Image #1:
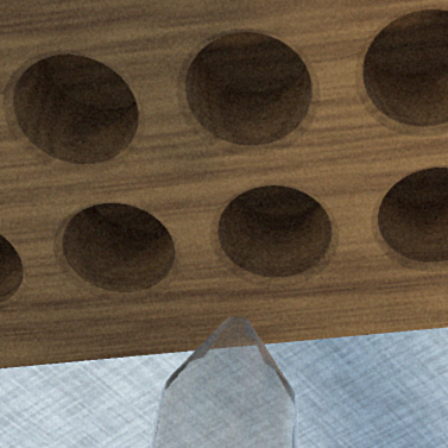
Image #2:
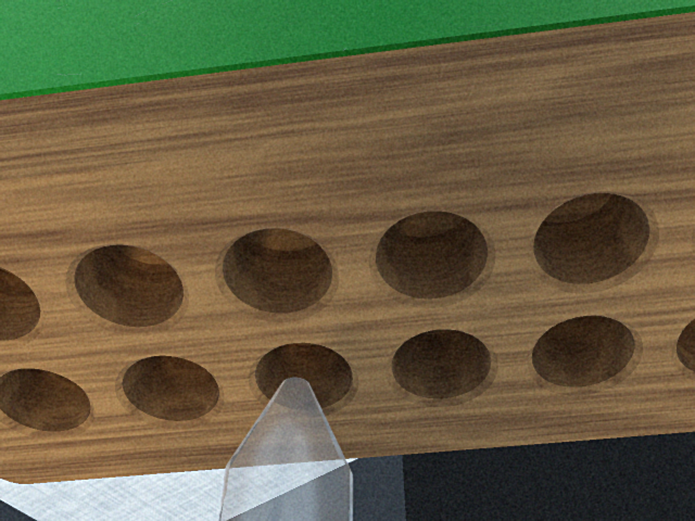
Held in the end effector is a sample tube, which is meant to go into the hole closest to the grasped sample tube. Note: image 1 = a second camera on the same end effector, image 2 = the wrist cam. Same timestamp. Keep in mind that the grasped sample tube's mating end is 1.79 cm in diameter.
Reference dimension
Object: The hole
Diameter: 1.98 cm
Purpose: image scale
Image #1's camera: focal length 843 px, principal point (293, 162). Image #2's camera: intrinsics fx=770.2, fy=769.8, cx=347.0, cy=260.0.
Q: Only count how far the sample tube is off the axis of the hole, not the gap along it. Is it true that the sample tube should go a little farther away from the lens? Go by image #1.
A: Yes

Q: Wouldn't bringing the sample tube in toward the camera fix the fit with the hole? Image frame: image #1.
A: No

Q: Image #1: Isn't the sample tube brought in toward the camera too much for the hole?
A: Yes

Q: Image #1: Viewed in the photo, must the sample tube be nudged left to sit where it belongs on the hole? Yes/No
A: No

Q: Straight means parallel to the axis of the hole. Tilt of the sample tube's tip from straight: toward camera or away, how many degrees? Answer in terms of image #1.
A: Away, 4°
